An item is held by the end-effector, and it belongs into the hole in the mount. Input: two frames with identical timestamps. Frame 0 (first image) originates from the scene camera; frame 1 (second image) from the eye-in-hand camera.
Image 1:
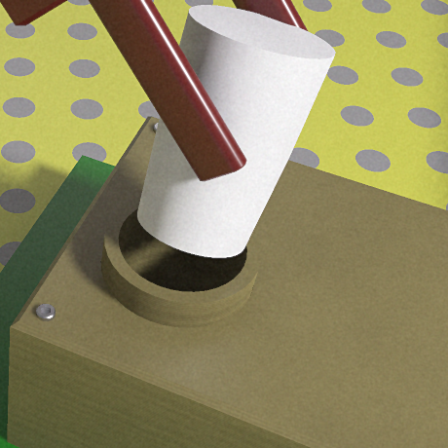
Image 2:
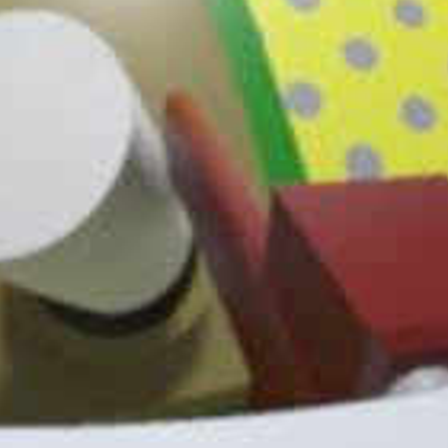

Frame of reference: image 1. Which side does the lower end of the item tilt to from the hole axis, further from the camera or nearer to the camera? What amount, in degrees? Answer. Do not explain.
Nearer, 20 degrees
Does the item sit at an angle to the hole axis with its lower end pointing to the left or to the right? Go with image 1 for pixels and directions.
Left
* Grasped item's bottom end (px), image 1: [191, 228]
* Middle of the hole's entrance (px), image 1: [182, 243]
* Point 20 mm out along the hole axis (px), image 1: [198, 172]
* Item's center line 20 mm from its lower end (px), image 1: [222, 140]
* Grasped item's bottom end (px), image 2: [114, 235]
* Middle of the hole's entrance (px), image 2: [111, 251]
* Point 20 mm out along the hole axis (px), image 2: [123, 209]
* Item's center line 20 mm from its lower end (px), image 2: [70, 194]
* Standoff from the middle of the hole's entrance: 5.2 mm
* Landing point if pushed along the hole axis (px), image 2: [111, 245]
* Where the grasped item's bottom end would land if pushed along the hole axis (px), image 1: [187, 245]
